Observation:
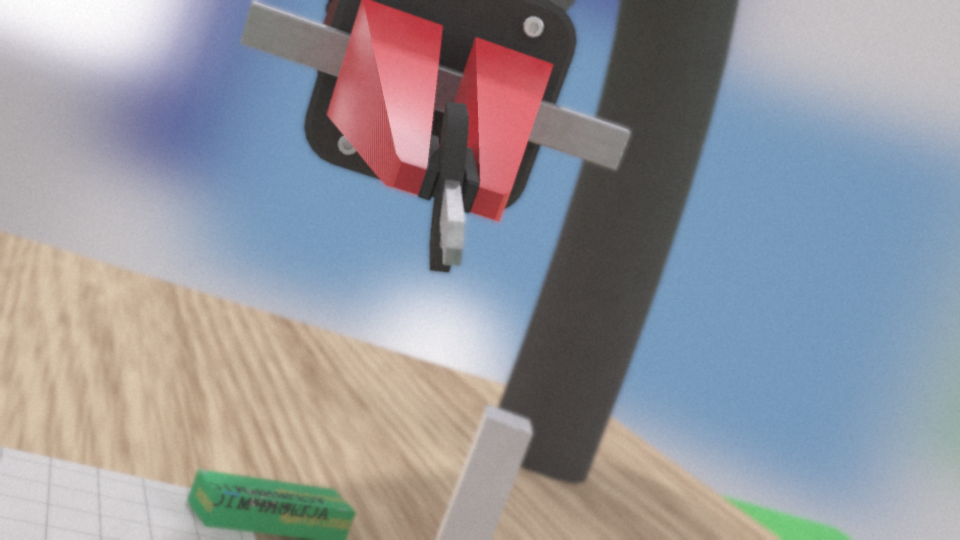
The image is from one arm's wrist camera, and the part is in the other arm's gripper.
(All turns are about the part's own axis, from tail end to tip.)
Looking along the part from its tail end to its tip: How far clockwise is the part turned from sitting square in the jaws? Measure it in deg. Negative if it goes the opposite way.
12
